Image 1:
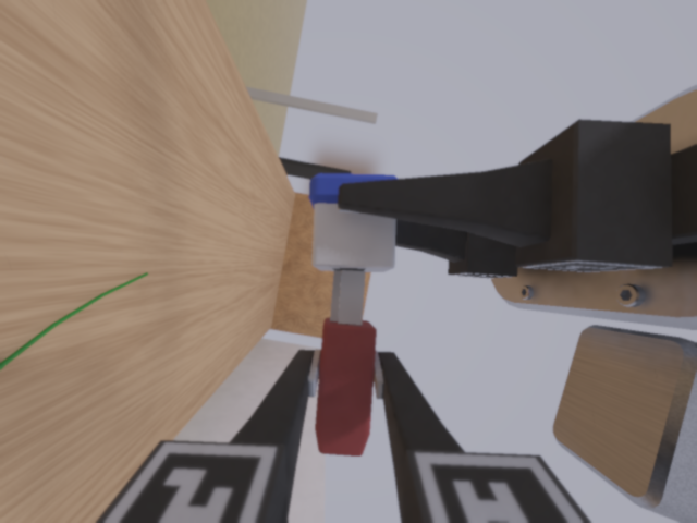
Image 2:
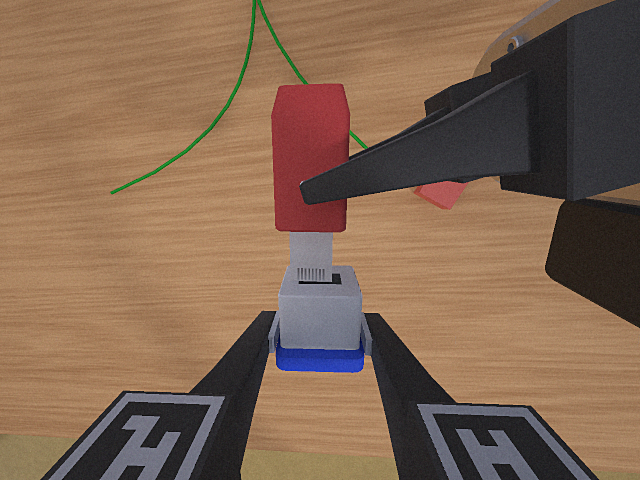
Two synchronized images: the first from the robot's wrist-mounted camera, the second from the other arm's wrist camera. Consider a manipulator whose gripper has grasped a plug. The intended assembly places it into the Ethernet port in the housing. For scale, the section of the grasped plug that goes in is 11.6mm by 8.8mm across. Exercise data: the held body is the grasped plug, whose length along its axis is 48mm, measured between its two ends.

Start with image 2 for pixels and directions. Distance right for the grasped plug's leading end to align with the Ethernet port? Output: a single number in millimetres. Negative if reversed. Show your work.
Tip at (311, 277), Ethernet port at (320, 278)
Gap along the axis ≈ 0.4 mm
Pushed straight in, it lands at (311, 278)
Its miss has a component of 8.1 px left
Scale that way ≈ 3.41 px/mm
Offset = 8.1 / 3.41 = 2.4 mm
Answer: 2.4
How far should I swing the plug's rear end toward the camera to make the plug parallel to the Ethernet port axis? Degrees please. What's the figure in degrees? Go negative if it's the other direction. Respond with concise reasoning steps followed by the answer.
If it were straight, the plug would be seen about 65° from end-on
It's seen about 67° from end-on
Its rear end leans 67 - 65 = 2° away from the camera, so its tip points toward the camera
Answer: 2
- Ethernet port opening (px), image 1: (352, 269)
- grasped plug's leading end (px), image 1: (352, 271)
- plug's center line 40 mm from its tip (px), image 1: (342, 410)
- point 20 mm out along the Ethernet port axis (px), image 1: (350, 339)
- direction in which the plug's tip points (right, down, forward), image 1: [0.08, -0.99, 0.08]
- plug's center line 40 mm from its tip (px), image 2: (312, 129)
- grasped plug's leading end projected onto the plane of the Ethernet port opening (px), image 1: (352, 270)
